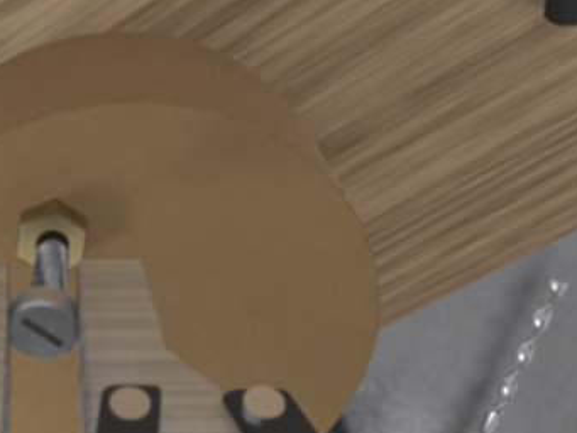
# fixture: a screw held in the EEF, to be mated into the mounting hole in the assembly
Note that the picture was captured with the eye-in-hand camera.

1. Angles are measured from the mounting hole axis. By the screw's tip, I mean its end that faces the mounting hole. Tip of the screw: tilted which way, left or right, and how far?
5° to the right

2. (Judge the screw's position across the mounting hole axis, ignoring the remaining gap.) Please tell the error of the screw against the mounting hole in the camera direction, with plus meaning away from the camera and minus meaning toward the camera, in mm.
-2.6 mm
